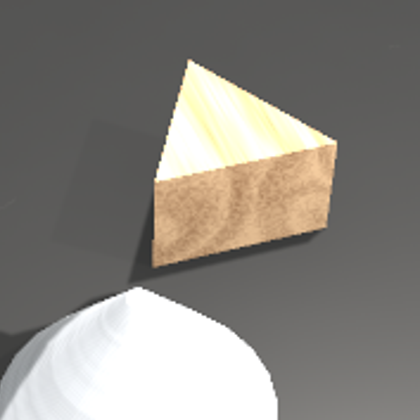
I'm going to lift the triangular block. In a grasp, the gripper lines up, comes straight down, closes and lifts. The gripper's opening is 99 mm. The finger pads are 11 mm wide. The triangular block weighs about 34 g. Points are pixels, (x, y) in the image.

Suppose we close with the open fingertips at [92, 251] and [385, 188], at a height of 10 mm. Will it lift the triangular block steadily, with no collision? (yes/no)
yes
